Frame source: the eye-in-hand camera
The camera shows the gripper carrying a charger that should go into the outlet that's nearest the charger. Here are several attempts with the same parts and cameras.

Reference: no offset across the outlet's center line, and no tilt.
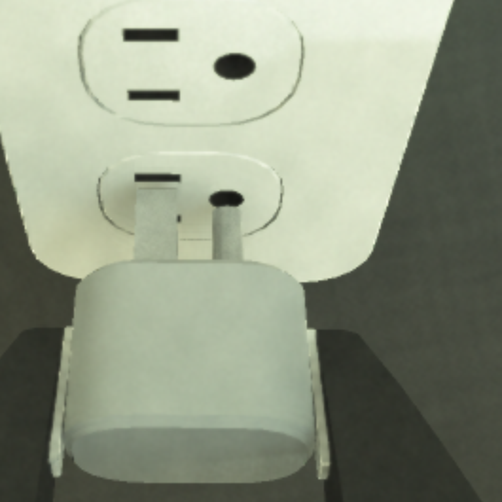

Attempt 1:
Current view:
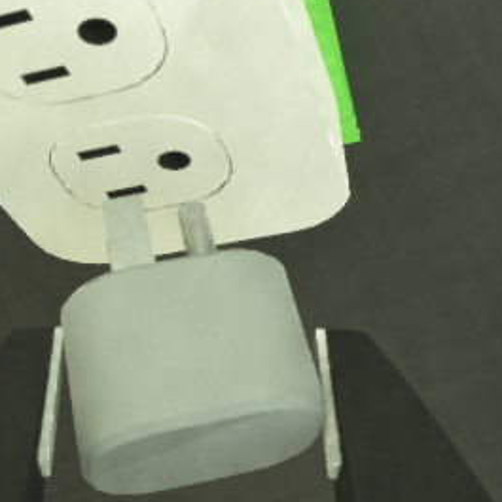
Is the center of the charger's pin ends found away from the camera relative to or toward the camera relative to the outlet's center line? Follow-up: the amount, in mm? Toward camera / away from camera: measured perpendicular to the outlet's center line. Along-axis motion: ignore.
2.3 mm toward
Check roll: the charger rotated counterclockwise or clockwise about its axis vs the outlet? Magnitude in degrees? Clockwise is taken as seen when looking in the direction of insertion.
18° clockwise
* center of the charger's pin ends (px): (154,213)
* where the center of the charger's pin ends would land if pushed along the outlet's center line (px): (155,159)
